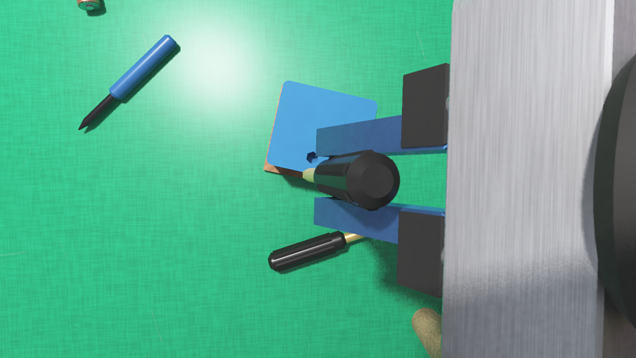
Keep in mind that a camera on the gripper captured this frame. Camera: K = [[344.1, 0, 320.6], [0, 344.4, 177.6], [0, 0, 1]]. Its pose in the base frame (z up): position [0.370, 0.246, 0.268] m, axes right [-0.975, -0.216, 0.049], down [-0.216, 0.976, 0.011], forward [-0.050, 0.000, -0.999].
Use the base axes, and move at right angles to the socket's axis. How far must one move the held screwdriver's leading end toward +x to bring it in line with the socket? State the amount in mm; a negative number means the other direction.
0

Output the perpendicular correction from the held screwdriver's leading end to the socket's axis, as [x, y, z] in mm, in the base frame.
[-0.4, -11.8, 0.0]

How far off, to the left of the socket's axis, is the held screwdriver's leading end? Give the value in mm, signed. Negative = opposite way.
3

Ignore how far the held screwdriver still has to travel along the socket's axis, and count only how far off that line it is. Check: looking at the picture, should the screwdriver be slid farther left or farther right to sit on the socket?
Farther right

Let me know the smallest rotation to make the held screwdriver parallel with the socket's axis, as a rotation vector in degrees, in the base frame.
[-1, 7, 0]

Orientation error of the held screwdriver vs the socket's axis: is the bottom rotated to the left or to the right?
Left

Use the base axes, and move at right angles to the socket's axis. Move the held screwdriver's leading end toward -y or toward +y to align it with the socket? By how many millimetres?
12 mm -y

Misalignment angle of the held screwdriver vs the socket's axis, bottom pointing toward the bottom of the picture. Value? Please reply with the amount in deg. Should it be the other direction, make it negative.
-1

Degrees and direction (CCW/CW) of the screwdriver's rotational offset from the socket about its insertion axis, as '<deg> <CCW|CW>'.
11 CCW

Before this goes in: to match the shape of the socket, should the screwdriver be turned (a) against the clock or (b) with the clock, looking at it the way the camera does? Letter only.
b

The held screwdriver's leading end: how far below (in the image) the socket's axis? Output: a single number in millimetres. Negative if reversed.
11

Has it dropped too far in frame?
Yes

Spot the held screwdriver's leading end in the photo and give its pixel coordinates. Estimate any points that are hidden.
[308, 174]

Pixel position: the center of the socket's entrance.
[312, 157]

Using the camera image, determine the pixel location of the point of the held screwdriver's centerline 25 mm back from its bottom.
[314, 175]

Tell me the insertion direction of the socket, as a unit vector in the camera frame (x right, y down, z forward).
[-0.05, -0.01, 1.00]

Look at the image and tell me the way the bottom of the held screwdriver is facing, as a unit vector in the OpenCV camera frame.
[-0.17, -0.02, 0.98]

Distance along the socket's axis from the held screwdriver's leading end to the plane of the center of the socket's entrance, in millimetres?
Unclear from nearly end-on: probably 10 to 34 mm. A side view would help.

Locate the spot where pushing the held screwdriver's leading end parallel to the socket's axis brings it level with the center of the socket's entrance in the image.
[307, 174]

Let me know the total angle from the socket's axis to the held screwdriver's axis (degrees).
7
